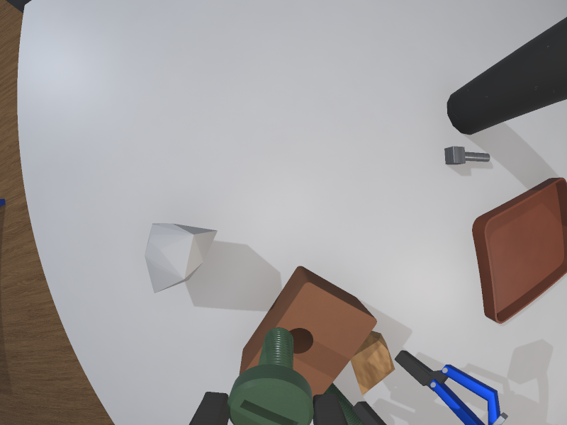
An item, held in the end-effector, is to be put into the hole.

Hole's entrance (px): (298, 341)
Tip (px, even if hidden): (278, 339)
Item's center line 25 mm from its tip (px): (276, 356)
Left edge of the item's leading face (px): (265, 341)
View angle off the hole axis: 28°
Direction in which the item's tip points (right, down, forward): [0.04, 0.00, 1.00]
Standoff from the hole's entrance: 9 mm
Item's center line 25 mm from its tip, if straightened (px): (280, 358)
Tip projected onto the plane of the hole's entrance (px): (278, 334)
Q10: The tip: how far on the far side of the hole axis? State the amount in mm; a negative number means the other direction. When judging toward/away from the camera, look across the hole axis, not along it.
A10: -8
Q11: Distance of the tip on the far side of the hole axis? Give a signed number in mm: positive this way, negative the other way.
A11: -8
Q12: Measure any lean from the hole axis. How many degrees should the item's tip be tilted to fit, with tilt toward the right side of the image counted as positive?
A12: -5°
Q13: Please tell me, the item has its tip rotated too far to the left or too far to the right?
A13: Too far to the right.
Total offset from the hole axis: 16 mm
